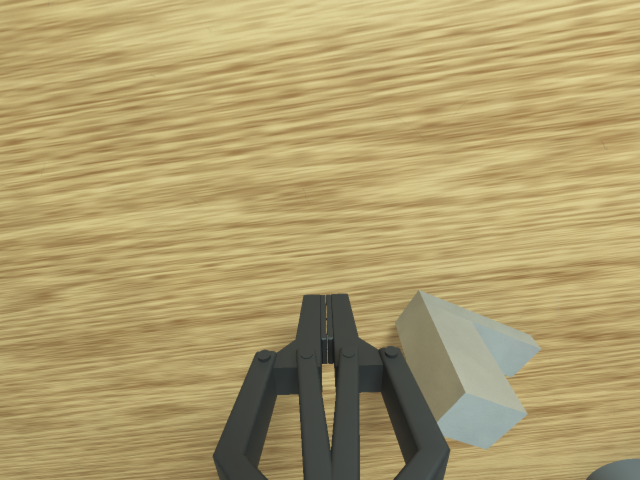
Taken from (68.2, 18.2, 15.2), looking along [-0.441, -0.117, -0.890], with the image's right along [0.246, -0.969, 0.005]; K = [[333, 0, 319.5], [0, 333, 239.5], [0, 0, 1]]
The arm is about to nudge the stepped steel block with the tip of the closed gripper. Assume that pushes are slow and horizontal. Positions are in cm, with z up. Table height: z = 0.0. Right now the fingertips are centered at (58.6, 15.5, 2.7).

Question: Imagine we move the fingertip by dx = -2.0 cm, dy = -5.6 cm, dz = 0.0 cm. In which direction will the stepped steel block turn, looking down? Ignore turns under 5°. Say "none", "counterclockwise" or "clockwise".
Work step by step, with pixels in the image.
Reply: The push goes from (326, 306) to (420, 357).
In the image, it goes mostly right.
The center of mass is at (458, 355).
The push's line passes below the center of mass.
Pushing right, below the center of mass, turns it counterclockwise.
Answer: counterclockwise

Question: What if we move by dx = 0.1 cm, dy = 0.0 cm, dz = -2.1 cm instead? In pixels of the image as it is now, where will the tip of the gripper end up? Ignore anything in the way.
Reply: (325, 278)
